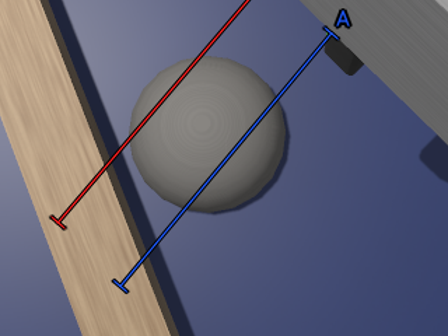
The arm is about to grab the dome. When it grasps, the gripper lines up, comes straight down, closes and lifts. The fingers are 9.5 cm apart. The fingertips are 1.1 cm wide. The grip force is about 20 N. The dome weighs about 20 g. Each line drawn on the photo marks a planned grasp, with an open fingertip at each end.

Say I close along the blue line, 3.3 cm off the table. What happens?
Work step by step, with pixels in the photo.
Open fingertips: (120, 286) and (331, 33)
Way in: clear.
Between the pads: nothing. They close 0.9 cm short of it.
Answer: The fingers miss it, and close on air.
